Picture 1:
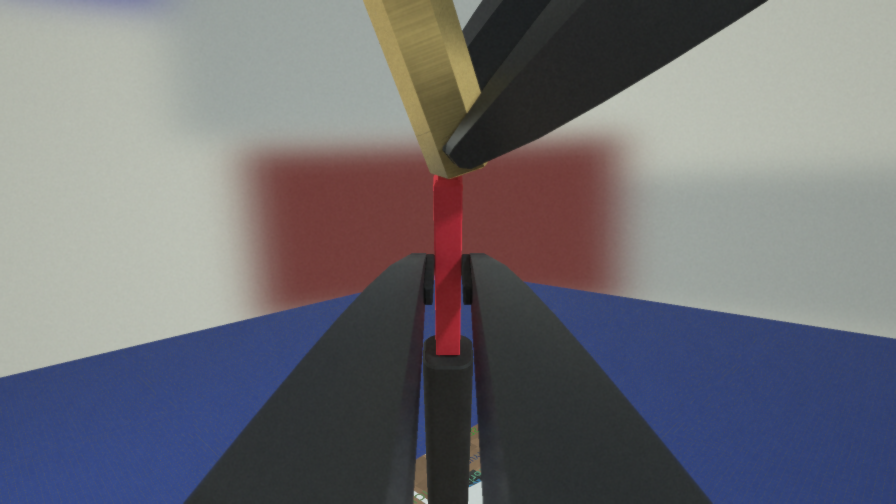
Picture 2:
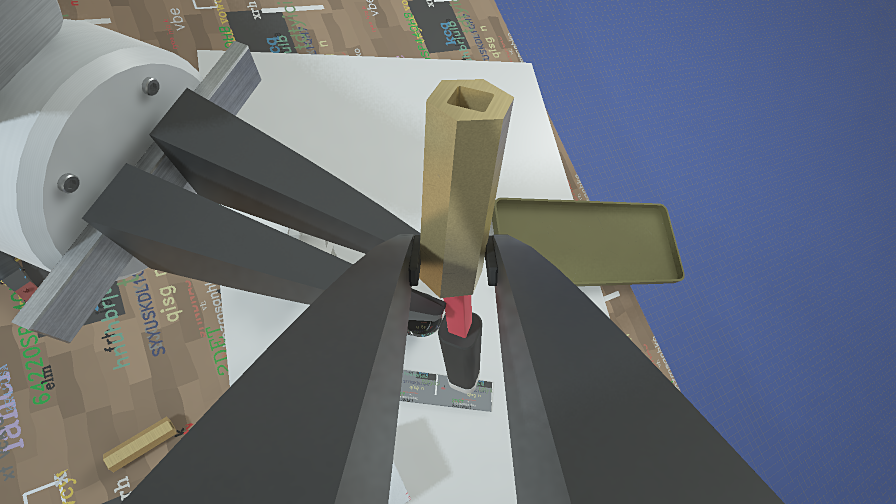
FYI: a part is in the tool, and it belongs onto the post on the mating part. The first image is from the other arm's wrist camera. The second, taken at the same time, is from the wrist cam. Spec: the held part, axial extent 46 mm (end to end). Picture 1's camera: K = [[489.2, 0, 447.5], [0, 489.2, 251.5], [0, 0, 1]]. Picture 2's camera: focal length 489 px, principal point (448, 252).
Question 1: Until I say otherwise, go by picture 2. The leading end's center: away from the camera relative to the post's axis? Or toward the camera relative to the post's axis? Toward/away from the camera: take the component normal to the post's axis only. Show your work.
Picture 2: leading end at (450, 275), post at (455, 267)
Picture 1: leading end at (464, 162), post at (447, 176)
Let g be the gap along the axis, d the offset away from picture 2's camera, and s the offset to the right in picture 2
s ≈ -1.3 mm
In picture 2 it looks -1.7 mm out along the axis: 0.41 g + 0.91 d + 0.01 s = -1.7
In picture 1 it looks 2.9 mm out along the axis: 0.93 g - 0.17 d + 0.34 s = 2.9
Solving: g = 3.0 mm, d = -3.2 mm
=> Toward
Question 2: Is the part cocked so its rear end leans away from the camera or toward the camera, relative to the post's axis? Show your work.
Leading end at (450, 275)
30 mm back along its center line: (462, 173)
If it were straight, that would be at (443, 211)
The difference has a component of 40.2 px away from the camera
At about 4.51 px/mm, that's 40.2 / 4.51 = 8.9 mm
Its rear end leans asin(8.9 / 30) = 17° that way, so its leading end points toward the camera
=> Away
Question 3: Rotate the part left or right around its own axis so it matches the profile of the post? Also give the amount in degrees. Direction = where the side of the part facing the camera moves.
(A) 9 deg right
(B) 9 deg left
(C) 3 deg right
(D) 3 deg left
D
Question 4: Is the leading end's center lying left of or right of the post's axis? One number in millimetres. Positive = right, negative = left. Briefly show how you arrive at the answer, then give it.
Leading end at (450, 275), post at (455, 267)
Gap along the axis ≈ 3.1 mm
Pushed straight on, it lands at (451, 280)
Its miss has a component of 5.4 px left
Scale that way ≈ 4.09 px/mm
Offset = 5.4 / 4.09 = 1.3 mm
=> -1.3
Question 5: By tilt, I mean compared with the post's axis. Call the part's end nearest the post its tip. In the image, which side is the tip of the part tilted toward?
Left
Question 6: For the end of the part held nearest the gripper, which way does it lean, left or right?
right
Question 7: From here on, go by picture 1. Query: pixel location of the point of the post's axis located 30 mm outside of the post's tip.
(447, 25)
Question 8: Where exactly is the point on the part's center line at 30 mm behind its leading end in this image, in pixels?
(413, 16)
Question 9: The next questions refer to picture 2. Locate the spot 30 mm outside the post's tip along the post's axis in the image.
(450, 204)
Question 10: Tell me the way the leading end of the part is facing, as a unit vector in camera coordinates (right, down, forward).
[-0.07, 0.69, 0.72]
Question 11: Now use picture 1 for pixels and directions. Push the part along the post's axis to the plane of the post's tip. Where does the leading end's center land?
(464, 175)
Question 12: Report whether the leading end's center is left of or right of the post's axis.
Right
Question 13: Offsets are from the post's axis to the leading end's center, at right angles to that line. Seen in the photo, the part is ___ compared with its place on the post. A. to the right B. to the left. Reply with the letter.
A
